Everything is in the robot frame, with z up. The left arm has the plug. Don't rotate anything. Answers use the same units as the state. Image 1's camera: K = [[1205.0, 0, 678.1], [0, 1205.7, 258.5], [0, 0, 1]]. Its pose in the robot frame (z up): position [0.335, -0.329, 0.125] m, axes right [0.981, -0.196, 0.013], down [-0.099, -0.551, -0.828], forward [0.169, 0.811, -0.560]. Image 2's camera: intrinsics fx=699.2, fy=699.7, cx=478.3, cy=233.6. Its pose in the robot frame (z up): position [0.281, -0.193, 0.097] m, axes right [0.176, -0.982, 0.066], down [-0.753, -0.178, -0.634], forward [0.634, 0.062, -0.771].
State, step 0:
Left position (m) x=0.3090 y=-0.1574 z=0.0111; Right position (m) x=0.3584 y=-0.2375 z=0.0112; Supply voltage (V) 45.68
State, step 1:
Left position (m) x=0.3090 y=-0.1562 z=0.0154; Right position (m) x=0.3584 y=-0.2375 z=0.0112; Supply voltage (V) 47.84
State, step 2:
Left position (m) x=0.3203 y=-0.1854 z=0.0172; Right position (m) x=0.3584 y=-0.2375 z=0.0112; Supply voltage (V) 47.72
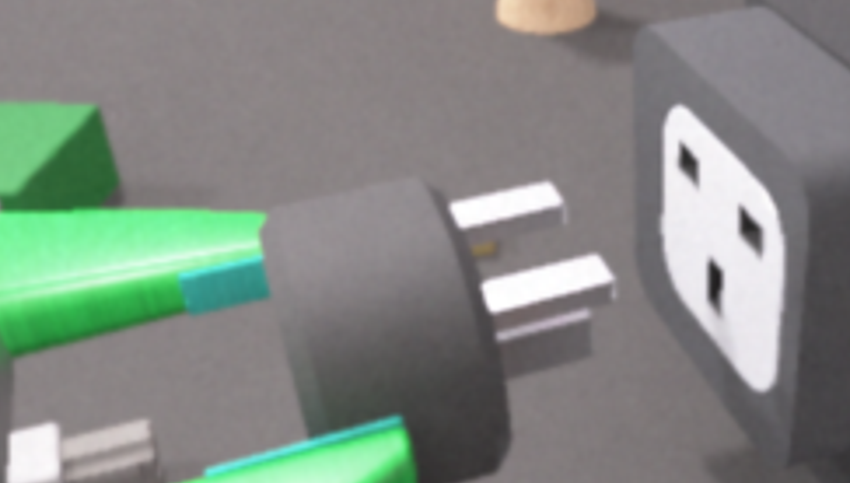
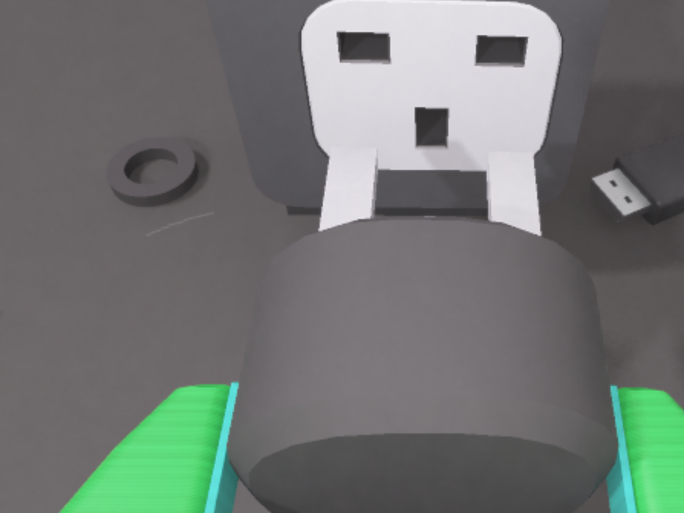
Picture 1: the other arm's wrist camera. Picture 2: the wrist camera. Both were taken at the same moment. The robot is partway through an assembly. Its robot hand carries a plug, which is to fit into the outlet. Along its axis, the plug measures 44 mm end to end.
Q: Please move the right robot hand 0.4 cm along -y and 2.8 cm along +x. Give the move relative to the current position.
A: x=0.0280 y=-0.0040 z=0.0000

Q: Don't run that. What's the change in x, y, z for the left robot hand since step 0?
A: x=0.0113 y=-0.0280 z=0.0061

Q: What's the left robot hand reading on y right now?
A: -0.1854 m
